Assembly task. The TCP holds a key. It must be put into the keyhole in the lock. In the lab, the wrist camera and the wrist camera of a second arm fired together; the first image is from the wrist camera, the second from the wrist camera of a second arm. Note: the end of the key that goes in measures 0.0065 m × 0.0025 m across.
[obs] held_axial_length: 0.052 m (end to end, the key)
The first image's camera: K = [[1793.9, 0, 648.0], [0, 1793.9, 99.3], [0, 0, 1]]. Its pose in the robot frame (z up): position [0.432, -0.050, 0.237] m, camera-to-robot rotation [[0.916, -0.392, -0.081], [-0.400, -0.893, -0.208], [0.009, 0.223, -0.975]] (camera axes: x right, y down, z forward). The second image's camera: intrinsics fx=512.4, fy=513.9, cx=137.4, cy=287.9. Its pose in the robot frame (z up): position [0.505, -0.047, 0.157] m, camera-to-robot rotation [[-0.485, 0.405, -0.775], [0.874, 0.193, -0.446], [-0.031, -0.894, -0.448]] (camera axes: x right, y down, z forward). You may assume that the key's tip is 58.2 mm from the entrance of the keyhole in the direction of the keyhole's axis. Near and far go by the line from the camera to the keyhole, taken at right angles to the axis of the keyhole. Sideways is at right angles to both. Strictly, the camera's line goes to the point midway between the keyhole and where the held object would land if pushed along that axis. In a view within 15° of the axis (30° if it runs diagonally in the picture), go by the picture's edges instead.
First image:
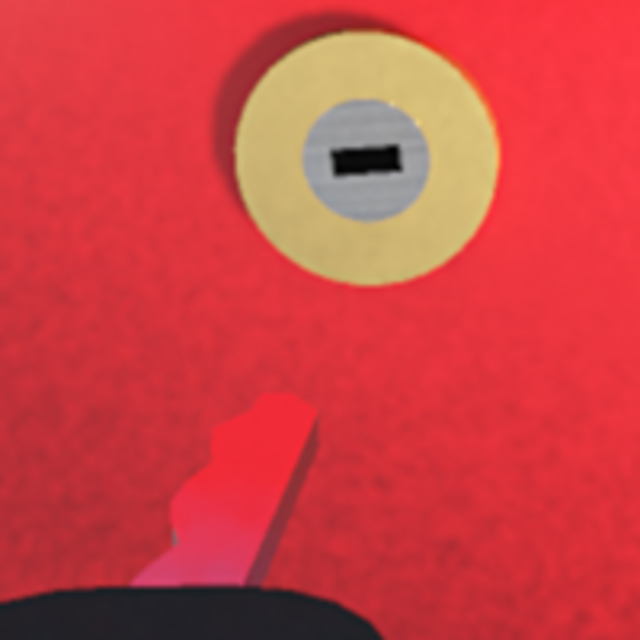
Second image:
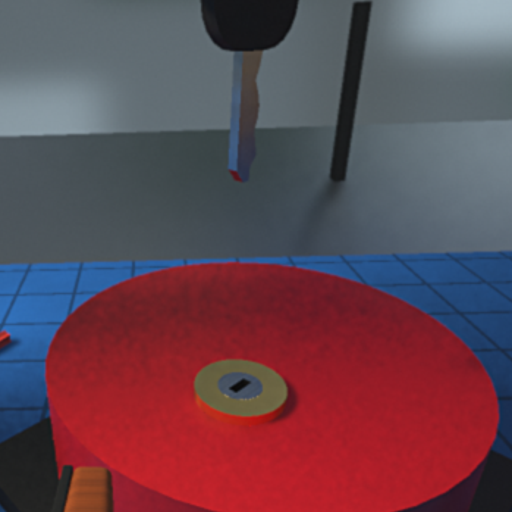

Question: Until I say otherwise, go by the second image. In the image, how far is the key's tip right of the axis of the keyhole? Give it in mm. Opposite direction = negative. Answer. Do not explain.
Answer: -3
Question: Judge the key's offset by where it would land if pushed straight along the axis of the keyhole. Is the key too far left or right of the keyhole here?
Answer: left
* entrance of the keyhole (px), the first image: (366, 160)
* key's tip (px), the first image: (277, 411)
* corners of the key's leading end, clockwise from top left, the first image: (261, 393), (291, 393), (292, 428), (263, 428)
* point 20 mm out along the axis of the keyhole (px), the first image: (333, 219)
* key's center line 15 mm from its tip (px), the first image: (227, 511)
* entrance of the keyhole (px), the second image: (240, 385)
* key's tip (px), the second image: (241, 180)
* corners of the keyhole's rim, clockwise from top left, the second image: (227, 388), (243, 378), (251, 382), (236, 393)
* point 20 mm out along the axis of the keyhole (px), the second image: (244, 324)
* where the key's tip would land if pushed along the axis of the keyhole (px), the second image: (229, 385)
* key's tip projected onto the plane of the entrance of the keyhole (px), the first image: (391, 178)
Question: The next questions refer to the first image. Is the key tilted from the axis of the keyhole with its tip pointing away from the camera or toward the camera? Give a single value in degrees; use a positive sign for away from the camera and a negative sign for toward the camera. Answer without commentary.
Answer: 0
